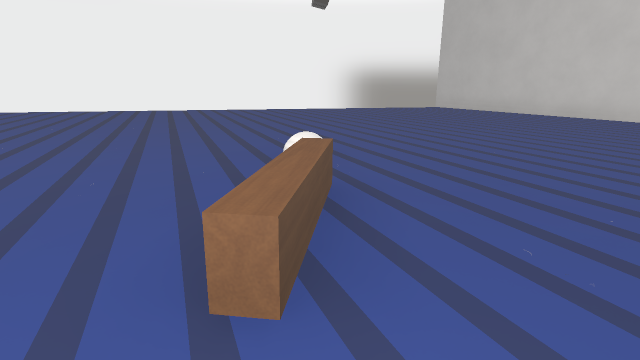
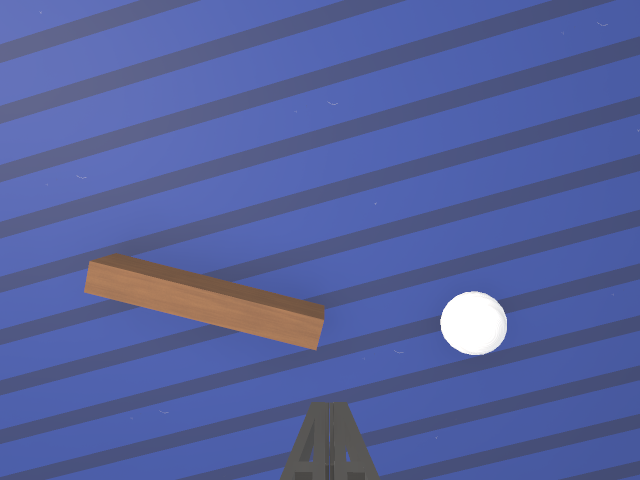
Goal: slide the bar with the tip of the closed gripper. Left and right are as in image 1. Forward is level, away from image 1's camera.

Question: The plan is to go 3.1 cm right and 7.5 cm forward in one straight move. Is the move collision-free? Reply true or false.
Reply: true
